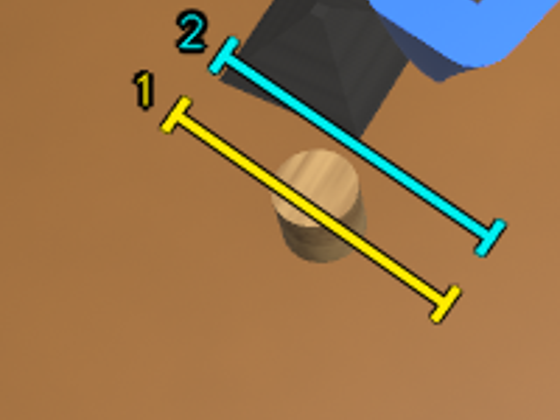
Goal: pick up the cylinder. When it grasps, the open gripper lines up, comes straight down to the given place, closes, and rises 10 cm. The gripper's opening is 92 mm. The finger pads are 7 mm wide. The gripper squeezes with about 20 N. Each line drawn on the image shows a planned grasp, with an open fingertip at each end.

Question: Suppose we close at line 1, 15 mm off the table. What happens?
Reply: It's held firmly, and lifts cleanly.
